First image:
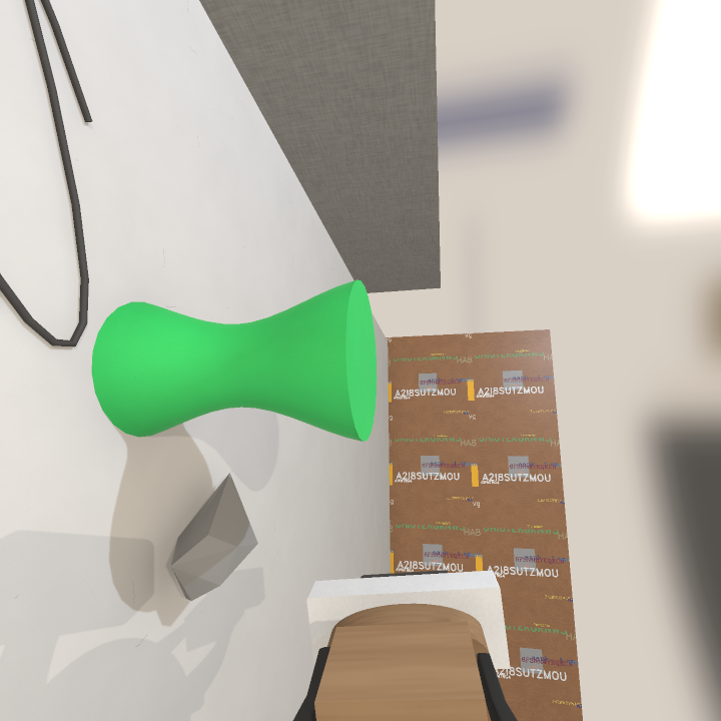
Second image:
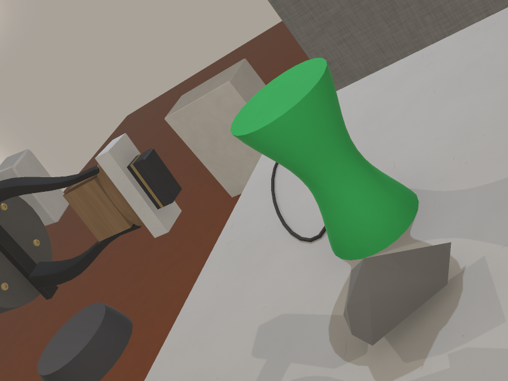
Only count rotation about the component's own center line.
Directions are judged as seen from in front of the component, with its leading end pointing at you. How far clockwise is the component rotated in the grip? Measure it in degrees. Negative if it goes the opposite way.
5.0
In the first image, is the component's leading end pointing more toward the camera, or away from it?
away
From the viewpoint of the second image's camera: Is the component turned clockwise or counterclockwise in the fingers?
clockwise
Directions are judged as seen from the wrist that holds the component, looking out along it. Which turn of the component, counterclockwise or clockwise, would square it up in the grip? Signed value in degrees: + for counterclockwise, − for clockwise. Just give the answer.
-5.0
